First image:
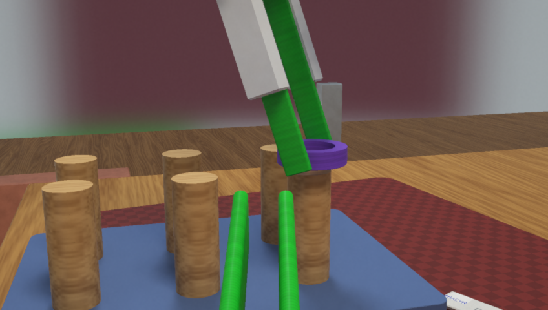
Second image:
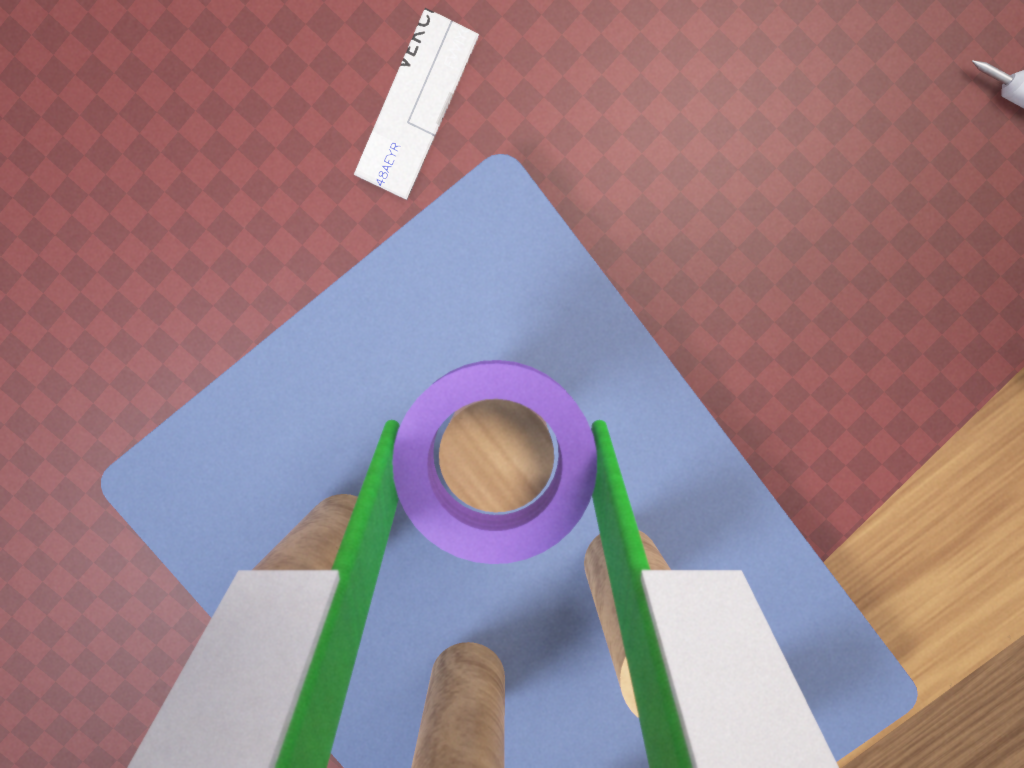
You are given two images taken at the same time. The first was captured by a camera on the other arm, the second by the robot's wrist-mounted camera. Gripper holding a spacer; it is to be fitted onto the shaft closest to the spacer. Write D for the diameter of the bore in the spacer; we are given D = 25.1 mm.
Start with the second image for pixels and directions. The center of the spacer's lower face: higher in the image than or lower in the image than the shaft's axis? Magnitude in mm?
Higher, 1.5 mm
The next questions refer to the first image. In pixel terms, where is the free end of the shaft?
x=309, y=170
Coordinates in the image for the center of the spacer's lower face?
x=311, y=162
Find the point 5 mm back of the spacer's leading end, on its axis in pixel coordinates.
x=312, y=153
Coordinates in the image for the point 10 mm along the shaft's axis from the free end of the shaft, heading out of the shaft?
x=309, y=152
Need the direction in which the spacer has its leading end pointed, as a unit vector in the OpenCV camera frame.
[0.00, 0.98, 0.21]
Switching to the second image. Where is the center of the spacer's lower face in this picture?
x=495, y=454
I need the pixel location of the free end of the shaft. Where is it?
x=496, y=456
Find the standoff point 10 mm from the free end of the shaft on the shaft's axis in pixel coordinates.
x=495, y=468
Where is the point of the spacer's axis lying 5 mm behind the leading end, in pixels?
x=495, y=460
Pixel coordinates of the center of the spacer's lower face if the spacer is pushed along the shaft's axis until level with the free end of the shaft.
x=496, y=449
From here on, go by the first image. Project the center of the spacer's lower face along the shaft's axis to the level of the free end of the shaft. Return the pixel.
x=311, y=170
